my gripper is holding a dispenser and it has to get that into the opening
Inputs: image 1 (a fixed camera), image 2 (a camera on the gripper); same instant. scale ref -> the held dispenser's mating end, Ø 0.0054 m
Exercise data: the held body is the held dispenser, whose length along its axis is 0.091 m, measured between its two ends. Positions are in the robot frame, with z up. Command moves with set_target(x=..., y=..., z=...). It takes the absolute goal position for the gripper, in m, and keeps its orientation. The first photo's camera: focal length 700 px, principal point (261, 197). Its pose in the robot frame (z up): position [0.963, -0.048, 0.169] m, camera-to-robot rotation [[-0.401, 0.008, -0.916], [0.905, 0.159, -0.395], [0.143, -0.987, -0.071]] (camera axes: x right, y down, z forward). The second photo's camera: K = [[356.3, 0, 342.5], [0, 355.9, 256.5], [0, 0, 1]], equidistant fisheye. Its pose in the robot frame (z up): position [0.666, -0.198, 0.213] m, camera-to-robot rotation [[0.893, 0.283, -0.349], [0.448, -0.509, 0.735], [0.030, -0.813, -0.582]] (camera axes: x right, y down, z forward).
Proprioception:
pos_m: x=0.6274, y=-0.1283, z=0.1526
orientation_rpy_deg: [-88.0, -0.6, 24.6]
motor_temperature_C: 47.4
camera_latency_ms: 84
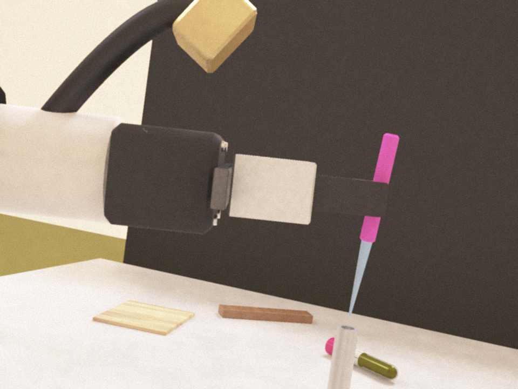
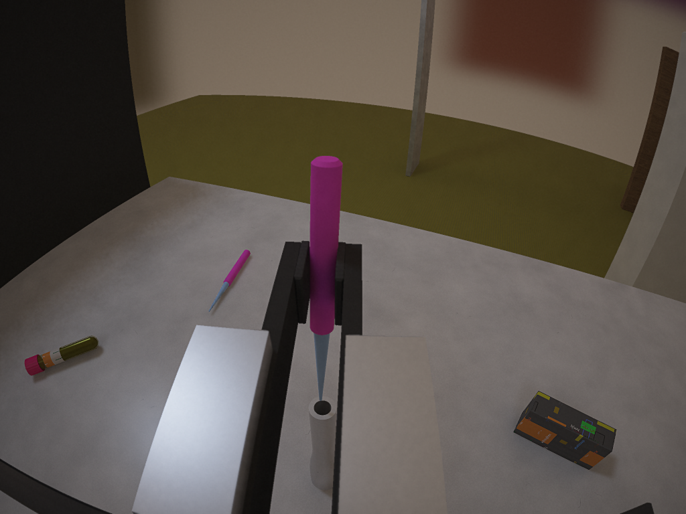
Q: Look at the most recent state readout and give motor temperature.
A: 47.4 C

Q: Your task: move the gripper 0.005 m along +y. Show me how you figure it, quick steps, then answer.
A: Now at x=0.6274, y=-0.1283, z=0.1526
Move by x=0.0000, y=0.0050, z=0.0000
x: 0.6274 + 0.0000 = 0.6274
y: -0.1283 + 0.0050 = -0.1233
z: 0.1526 + 0.0000 = 0.1526
Final answer: set_target(x=0.6274, y=-0.1233, z=0.1526)
